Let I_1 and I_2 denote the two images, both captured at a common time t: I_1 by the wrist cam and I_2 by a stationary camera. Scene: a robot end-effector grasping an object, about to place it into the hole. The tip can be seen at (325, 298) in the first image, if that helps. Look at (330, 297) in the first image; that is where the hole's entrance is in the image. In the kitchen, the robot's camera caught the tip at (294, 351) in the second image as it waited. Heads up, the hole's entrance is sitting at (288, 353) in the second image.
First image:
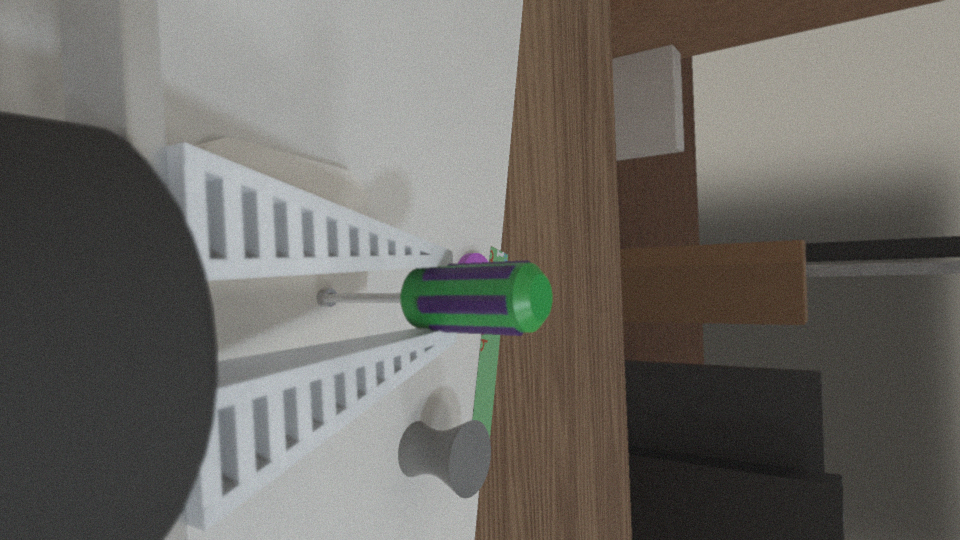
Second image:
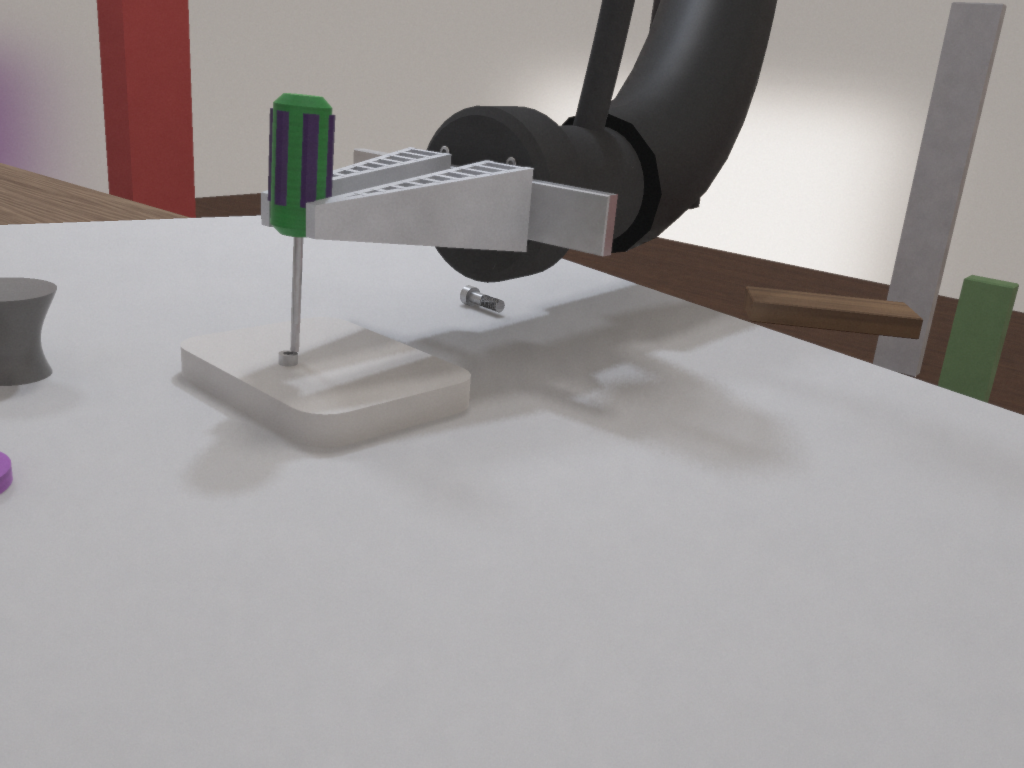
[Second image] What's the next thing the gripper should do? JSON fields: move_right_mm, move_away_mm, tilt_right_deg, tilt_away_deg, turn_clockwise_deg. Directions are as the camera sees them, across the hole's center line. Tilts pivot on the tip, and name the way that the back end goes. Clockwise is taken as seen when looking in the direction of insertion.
{"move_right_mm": -2.1, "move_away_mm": -1.6, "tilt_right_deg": -2, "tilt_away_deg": -1, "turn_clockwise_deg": 6}
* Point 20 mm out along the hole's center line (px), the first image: (374, 297)
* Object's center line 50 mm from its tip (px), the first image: (440, 297)
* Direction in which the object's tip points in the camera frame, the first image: [-0.82, 0.03, 0.57]
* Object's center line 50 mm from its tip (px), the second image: (299, 202)
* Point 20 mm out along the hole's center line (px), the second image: (288, 295)
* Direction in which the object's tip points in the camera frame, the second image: [-0.10, 0.95, 0.30]
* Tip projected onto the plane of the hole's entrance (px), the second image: (294, 351)
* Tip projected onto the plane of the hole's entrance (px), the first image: (324, 298)
